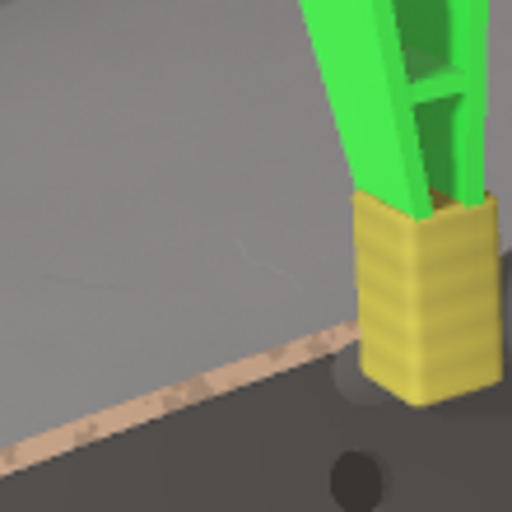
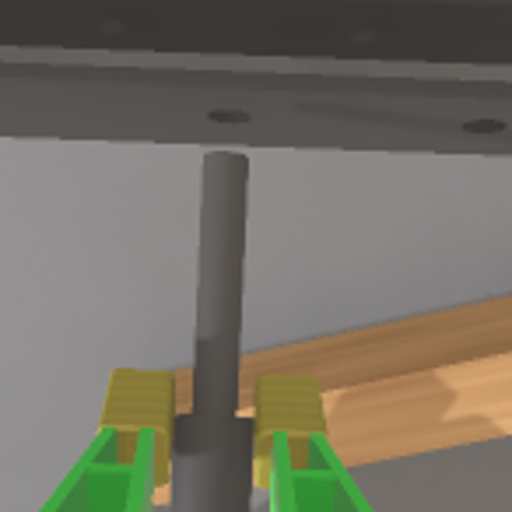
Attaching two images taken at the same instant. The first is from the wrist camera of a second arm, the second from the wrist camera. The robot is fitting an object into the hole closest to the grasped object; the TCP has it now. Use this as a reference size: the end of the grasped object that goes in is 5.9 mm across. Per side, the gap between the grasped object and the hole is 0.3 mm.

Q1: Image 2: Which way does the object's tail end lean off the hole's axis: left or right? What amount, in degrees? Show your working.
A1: Leading end at [226, 157]
30 mm back along its center line: [215, 391]
If it were straight, that would be at [218, 391]
The difference has a component of 3.4 px left
At about 7.7 px/mm, that's 3.4 / 7.7 = 0.4 mm
Its tail end leans asin(0.4 / 30) = 1° that way, so its leading end points right
Answer: 1° left

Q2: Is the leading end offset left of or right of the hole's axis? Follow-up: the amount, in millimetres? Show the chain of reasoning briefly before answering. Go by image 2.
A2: Leading end at [226, 157], hole at [229, 116]
Gap along the axis ≈ 7.8 mm
Pushed straight in, it lands at [227, 95]
Its miss has a component of 2.7 px left
Scale that way ≈ 7.55 px/mm
Offset = 2.7 / 7.55 = 0.4 mm
Answer: 0.4 mm left

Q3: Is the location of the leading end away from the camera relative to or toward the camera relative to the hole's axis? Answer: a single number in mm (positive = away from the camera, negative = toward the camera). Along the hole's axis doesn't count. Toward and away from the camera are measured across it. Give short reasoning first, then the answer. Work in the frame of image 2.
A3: Image 2: leading end at [226, 157], hole at [229, 116]
Image 1: leading end at [363, 373], hole at [361, 482]
Let g be the gap along the axis, d the offset away from image 2's camera, and s the offset to the right in image 2
s ≈ -0.4 mm
In image 2 it looks 4.9 mm out along the axis: 0.96 g + 0.27 d = 4.9
In image 1 it looks -9.5 mm across the axis (down is positive): 1.0 d - 0.08 s = -9.5
Solving: g = 7.8 mm, d = -9.5 mm
Answer: -9.5

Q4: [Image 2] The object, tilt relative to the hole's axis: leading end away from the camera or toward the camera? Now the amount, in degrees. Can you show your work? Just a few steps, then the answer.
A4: If it were straight, the object would be seen about 76° from end-on
It's seen about 76° from end-on
Its tail end leans 76 - 76 = 0°
Answer: 0°
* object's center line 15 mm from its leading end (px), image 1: [436, 346]
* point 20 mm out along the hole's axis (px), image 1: [461, 458]
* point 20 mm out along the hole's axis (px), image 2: [225, 263]
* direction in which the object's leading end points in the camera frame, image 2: [0.05, -1.00, -0.05]
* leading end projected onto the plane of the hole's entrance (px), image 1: [327, 384]

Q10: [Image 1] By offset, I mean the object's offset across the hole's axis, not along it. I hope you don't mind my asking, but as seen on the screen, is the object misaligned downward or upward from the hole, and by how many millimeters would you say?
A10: Upward, 9.6 mm

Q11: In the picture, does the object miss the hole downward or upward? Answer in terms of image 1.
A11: It misses upward in the picture.

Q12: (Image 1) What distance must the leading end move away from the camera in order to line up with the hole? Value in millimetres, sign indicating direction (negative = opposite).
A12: 0.7
